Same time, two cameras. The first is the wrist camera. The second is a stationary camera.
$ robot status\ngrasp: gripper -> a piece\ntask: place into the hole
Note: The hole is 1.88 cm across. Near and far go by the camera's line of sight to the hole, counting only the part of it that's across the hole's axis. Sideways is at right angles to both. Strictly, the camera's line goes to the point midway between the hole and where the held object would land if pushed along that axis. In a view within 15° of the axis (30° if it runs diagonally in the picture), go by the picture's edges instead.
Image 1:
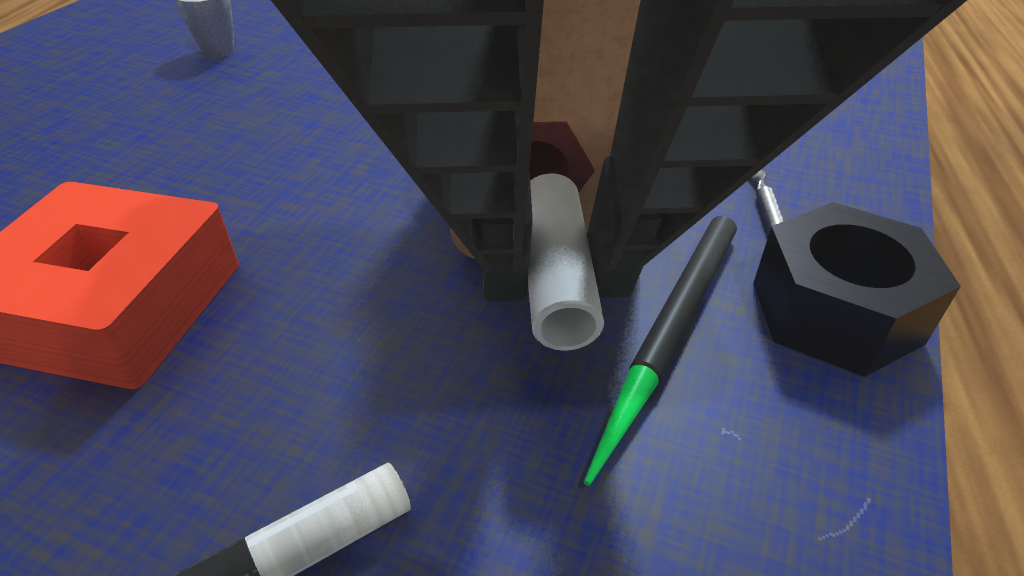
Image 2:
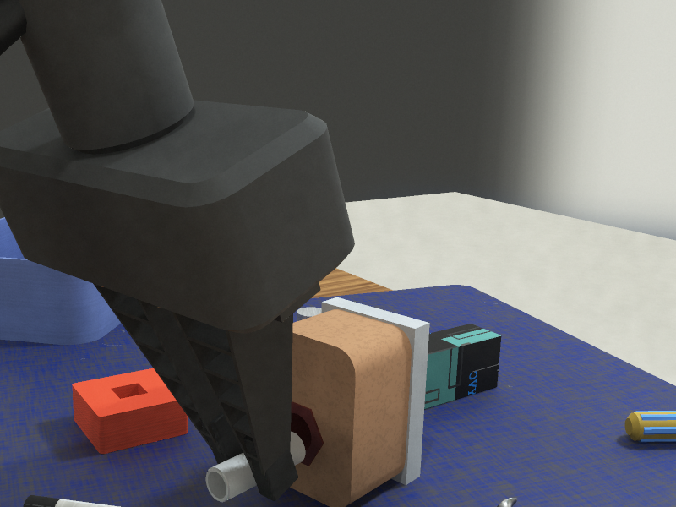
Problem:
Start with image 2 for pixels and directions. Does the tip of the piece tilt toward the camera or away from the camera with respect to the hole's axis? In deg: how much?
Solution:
toward, 1 degree
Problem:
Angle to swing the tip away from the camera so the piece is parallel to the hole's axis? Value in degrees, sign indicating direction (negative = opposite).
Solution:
1
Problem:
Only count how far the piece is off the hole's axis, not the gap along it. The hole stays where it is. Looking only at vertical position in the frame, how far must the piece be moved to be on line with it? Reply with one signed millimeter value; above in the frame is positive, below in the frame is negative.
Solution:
+5.4 mm
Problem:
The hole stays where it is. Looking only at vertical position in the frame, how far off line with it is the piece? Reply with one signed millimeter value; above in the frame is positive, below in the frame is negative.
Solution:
-5.4 mm
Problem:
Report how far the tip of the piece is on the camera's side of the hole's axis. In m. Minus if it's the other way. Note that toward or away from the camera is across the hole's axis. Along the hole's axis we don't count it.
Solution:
0.0008
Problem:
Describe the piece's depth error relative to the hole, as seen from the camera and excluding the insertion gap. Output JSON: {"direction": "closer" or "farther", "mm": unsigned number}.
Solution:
{"direction": "closer", "mm": 0.8}
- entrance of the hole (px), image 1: (532, 173)
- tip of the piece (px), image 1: (549, 198)
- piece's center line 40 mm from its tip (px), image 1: (565, 308)
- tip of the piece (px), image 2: (293, 447)
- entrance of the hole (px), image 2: (296, 432)
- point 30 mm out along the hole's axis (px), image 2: (249, 455)
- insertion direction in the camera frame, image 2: [0.64, -0.16, 0.75]
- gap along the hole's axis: 0.0059 m
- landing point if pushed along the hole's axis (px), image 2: (302, 443)
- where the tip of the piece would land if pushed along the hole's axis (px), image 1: (547, 185)
